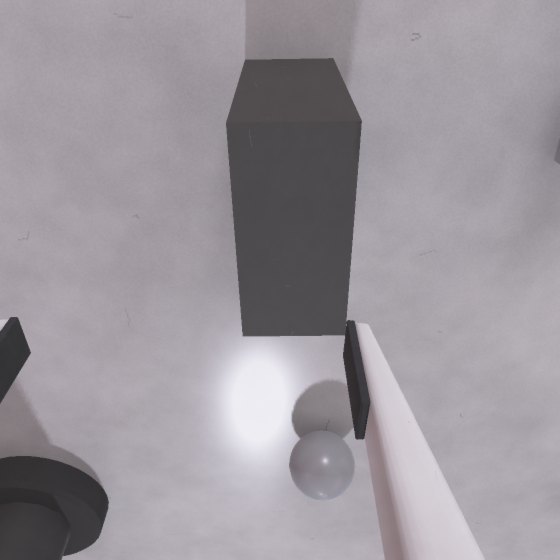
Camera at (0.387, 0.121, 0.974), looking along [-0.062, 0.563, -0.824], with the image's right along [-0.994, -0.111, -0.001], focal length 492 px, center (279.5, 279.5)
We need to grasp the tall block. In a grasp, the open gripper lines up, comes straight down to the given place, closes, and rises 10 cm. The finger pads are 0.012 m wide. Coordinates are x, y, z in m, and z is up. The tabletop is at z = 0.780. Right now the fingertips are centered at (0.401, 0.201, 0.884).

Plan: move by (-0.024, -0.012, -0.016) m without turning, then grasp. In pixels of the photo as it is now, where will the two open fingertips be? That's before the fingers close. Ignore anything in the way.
(138, 264) and (437, 268)

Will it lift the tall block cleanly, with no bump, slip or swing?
No.

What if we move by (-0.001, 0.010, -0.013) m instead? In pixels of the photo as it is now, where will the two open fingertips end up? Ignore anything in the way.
(58, 331) and (337, 334)

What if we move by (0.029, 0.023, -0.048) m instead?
(10, 287) and (234, 290)

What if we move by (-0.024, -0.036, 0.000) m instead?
(116, 208) and (495, 212)

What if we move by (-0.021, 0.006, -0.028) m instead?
(143, 292) and (401, 294)
